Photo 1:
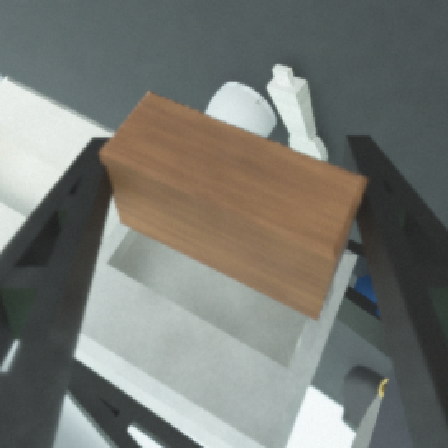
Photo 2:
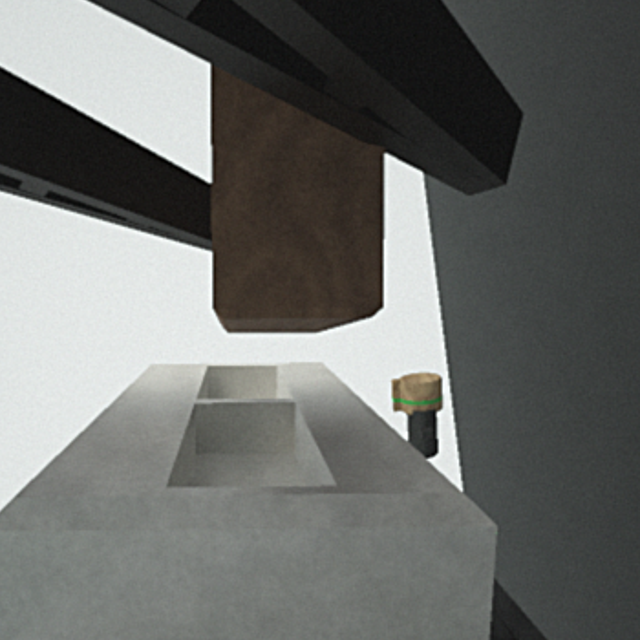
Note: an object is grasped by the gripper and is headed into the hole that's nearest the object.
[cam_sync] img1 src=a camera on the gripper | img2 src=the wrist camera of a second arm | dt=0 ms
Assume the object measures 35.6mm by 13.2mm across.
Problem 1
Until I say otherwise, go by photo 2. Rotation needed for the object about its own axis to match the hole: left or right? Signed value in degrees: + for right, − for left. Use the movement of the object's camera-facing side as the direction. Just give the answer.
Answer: 0

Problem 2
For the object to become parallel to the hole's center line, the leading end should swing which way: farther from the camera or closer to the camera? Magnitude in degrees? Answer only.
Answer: 7 degrees farther

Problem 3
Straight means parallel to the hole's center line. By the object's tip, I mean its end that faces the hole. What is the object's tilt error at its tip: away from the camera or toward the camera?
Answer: The tip is off by 7° toward the camera.

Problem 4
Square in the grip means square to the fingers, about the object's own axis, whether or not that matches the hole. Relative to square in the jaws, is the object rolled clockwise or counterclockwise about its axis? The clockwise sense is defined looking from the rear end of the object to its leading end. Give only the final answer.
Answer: clockwise

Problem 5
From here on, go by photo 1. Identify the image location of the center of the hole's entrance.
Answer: [212, 279]

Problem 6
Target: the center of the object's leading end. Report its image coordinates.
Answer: [231, 237]

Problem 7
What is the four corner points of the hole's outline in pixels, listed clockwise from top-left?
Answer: [147, 202], [319, 294], [289, 370], [106, 263]

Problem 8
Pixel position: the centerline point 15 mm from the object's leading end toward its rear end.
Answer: [230, 189]

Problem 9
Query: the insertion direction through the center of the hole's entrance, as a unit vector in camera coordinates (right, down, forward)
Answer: [-0.09, 0.64, 0.77]

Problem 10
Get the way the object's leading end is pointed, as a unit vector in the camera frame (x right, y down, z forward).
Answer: [0.01, 0.68, 0.73]

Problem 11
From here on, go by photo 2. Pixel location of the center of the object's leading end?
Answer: [281, 328]

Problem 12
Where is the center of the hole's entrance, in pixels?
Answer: [247, 433]

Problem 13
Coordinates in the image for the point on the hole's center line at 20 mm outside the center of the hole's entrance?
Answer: [246, 246]

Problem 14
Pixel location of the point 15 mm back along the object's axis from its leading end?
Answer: [281, 182]

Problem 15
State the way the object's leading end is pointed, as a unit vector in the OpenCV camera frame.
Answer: [0.01, 1.00, 0.07]

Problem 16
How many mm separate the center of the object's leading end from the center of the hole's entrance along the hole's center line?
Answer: 11.5 mm

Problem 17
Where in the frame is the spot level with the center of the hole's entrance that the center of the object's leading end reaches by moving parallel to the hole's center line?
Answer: [281, 434]

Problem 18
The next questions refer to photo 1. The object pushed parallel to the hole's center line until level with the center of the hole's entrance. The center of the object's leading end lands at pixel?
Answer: [225, 263]
